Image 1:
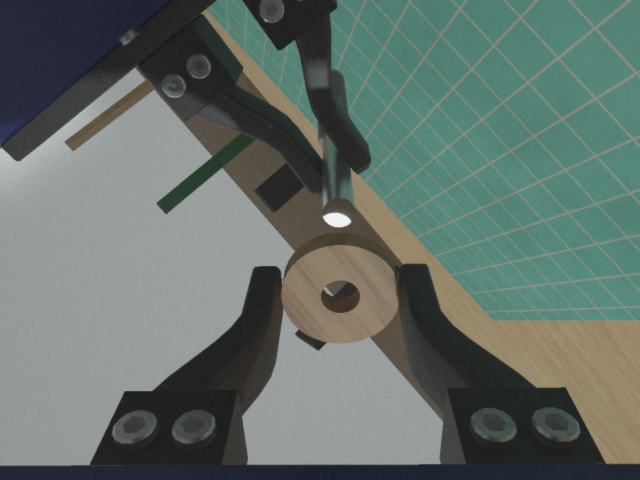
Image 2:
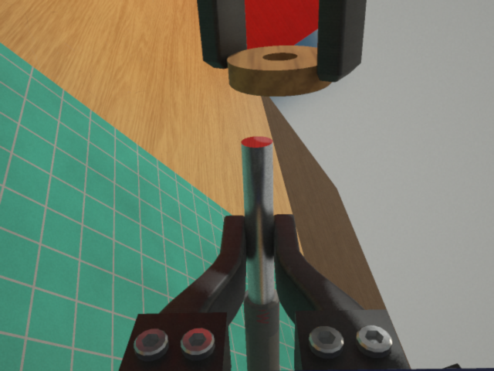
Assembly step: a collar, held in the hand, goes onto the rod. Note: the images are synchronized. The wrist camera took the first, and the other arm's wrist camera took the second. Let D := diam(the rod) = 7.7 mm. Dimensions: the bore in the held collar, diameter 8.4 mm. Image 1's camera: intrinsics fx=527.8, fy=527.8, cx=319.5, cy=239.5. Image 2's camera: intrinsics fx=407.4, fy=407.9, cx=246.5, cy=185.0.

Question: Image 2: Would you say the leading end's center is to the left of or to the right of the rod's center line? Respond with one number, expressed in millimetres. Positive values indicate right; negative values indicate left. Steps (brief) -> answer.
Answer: Leading end at [280, 80], rod at [256, 141]
Gap along the axis ≈ 12.3 mm
Pushed straight on, it lands at [280, 128]
Its miss has a component of 23.6 px right
Scale that way ≈ 4.0 px/mm
Offset = 23.6 / 4.0 = 5.9 mm
Answer: 5.9
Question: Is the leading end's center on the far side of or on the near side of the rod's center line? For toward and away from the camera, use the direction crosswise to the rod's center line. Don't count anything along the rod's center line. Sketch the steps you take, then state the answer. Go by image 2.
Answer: Image 2: leading end at [280, 80], rod at [256, 141]
Image 1: leading end at [340, 281], rod at [339, 212]
Let g be the gap along the axis, d the offset away from image 2's camera, and s the offset to the right in image 2
s ≈ 5.9 mm
In image 2 it looks 14.7 mm out along the axis: 0.94 g + 0.35 d - 0.01 s = 14.7
In image 1 it looks 15.5 mm out along the axis: 0.48 g + 0.77 d + 0.43 s = 15.5
Solving: g = 12.3 mm, d = 9.2 mm
Answer: Far side
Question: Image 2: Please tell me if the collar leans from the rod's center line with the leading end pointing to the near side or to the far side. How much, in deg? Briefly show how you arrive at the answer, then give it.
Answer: Leading end at [280, 80]
10 mm back along its center line: [279, 38]
If it were straight, that would be at [280, 38]
The difference has a component of 0.3 px to the near side
At about 0.56 px/mm, that's 0.3 / 0.56 = 0.5 mm
Its rear end leans asin(0.5 / 10) = 3° that way, so its leading end points to the far side
Answer: Far side, 3°
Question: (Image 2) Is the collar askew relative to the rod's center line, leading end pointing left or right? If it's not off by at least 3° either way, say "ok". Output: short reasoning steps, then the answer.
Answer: Leading end at [280, 80]
10 mm back along its center line: [279, 38]
If it were straight, that would be at [280, 38]
The difference has a component of 0.4 px left
At about 4.27 px/mm, that's 0.4 / 4.27 = 0.1 mm
Its rear end leans asin(0.1 / 10) = 1° that way, so its leading end points right
Answer: ok
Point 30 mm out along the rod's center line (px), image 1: [343, 290]
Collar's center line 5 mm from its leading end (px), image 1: [340, 294]
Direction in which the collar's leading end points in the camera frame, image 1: [0.03, -0.48, 0.88]
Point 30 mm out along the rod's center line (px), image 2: [252, 5]
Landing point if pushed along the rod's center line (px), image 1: [338, 252]
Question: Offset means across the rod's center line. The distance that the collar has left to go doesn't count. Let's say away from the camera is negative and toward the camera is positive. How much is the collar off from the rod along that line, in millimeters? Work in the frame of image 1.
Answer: -10.9 mm
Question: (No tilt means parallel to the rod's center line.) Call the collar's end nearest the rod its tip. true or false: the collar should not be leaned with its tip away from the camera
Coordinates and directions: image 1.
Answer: true
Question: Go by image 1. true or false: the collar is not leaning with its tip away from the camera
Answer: false
